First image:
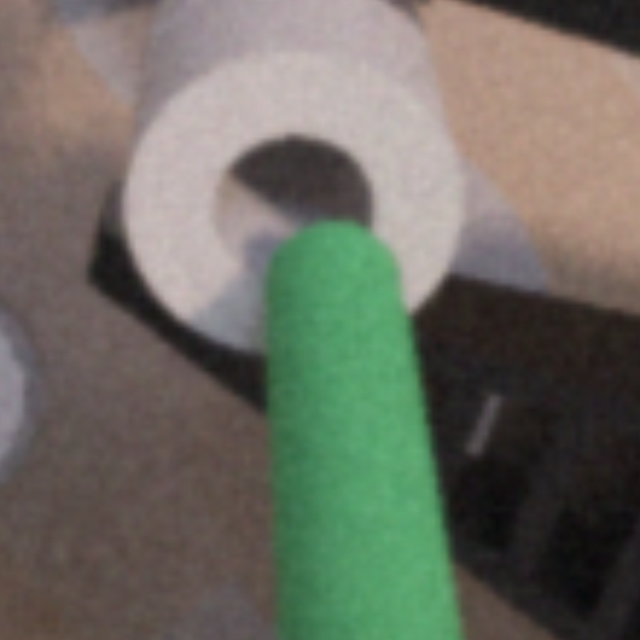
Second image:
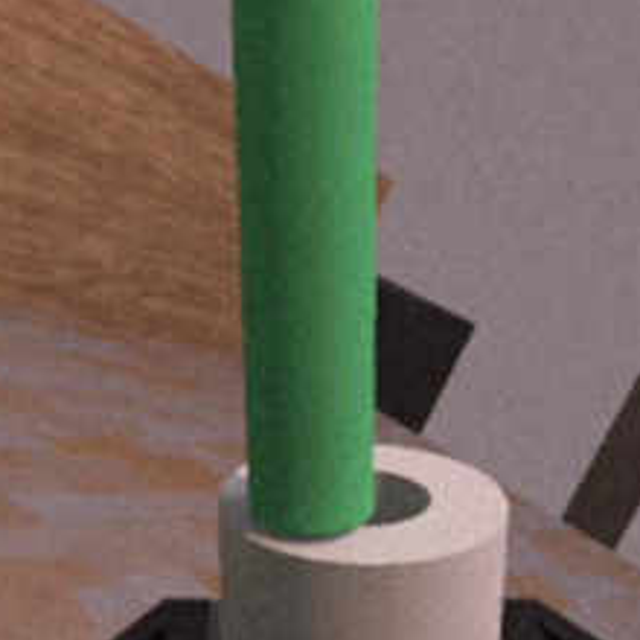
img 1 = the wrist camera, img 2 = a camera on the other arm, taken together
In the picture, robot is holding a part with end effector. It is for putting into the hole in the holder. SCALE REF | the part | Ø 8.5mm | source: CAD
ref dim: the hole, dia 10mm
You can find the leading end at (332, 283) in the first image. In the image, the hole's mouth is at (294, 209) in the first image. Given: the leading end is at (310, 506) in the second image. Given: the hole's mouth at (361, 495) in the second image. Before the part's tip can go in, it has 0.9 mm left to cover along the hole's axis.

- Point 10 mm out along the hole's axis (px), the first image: (299, 286)
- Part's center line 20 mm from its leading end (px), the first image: (351, 466)
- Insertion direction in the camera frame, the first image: [0.00, -0.44, 0.90]
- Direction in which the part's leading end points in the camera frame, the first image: [-0.01, -0.46, 0.89]
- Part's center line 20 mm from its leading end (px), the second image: (306, 212)
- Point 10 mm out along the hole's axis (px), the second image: (364, 362)
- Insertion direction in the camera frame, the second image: [0.00, 0.96, 0.28]
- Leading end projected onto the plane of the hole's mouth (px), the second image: (310, 517)
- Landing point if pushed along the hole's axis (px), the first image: (332, 276)
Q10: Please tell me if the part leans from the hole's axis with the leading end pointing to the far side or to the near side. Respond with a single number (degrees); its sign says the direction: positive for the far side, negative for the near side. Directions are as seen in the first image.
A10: -1
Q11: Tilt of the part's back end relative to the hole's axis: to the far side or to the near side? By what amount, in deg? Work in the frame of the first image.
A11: 1° to the far side
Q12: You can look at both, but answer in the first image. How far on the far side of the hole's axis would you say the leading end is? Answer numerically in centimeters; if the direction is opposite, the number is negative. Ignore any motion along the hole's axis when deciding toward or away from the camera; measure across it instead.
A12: 0.48
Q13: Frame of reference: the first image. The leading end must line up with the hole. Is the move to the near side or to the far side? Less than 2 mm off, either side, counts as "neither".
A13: Near side
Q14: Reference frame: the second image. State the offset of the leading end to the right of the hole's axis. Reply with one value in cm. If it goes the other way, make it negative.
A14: -0.35
